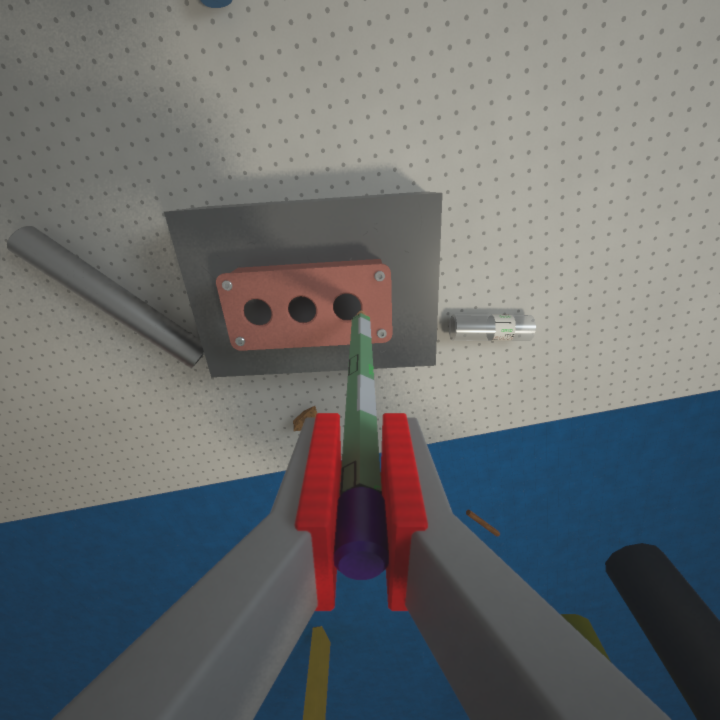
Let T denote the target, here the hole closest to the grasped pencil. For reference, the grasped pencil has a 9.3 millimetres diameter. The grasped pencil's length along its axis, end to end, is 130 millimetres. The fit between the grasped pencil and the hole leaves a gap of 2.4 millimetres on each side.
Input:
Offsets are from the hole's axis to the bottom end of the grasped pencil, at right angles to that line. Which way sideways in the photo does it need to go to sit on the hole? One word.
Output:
left

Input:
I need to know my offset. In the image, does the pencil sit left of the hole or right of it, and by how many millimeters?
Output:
Right of it, 7 mm

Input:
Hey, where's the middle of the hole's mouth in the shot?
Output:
[346, 307]

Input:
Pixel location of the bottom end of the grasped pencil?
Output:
[361, 310]

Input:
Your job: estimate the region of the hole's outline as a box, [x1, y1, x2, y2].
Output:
[332, 293, 361, 321]

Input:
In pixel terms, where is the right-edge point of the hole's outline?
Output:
[361, 308]

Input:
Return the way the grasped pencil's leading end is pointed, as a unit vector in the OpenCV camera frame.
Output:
[0.00, -0.44, 0.90]

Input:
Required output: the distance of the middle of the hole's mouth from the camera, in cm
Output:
17.6 cm

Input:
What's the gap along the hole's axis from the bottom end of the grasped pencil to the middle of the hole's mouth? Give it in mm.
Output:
2 mm

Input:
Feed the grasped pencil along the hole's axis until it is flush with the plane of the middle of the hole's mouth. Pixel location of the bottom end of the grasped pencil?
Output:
[361, 309]
